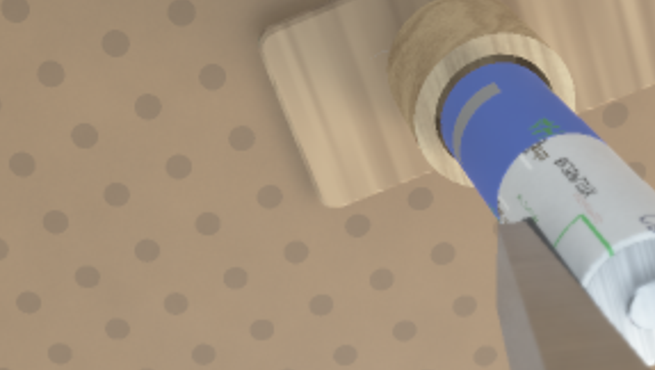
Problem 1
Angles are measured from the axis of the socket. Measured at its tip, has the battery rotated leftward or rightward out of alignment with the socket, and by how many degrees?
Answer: Leftward, 2°
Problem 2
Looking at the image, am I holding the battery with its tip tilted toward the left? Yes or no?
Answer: Yes
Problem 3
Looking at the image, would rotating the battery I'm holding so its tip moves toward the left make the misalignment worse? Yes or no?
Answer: Yes
